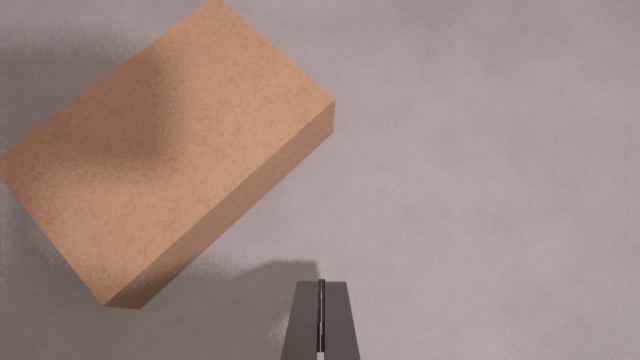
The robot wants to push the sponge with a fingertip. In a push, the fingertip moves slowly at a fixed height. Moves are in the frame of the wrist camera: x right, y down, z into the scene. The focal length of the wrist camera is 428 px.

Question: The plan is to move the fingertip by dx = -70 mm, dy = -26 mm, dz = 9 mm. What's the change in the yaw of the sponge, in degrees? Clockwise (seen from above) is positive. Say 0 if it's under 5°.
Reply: 30

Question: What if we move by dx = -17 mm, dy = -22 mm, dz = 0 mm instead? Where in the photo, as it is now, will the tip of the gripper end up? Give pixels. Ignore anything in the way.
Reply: [267, 223]

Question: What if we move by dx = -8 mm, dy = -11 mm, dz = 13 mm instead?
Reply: [298, 252]

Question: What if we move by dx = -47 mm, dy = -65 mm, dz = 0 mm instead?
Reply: [172, 89]

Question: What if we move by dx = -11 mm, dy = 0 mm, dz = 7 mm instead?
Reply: [289, 286]

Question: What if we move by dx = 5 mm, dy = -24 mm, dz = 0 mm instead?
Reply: [335, 218]
